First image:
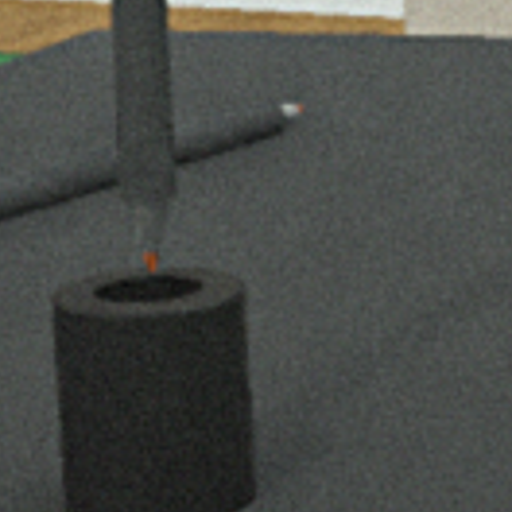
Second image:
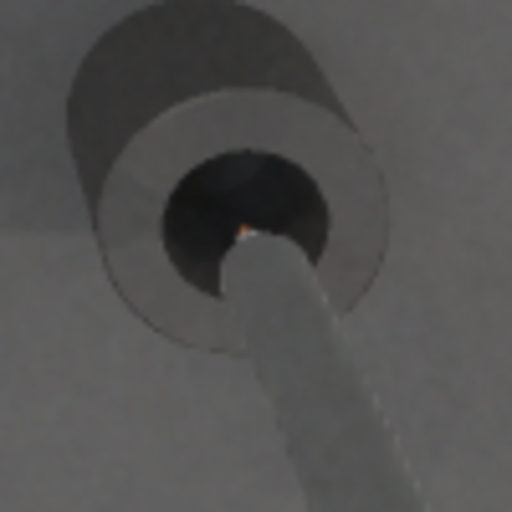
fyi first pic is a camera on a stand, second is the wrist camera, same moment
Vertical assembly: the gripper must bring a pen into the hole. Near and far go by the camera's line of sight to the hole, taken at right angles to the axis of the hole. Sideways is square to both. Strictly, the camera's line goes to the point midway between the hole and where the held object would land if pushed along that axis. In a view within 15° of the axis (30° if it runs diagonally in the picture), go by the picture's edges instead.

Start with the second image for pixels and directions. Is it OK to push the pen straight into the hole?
Yes. It's lined up and straight, so push it straight in.
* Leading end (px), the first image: (152, 271)
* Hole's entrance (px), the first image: (147, 289)
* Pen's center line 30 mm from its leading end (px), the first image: (140, 31)
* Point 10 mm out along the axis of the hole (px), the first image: (142, 209)
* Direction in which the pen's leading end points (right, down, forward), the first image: [0.05, 1.00, 0.09]
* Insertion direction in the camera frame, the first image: [0.06, 1.00, 0.07]
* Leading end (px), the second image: (244, 231)
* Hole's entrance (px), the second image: (245, 226)
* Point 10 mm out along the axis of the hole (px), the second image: (266, 275)
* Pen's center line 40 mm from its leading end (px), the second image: (345, 456)
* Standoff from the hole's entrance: 2.1 mm
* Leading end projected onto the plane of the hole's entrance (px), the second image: (239, 221)
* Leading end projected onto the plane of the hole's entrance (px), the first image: (153, 288)
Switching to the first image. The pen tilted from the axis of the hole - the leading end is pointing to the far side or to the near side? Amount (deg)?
Far side, 1°
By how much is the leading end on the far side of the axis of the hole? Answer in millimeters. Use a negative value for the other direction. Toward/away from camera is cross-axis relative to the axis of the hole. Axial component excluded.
+0.3
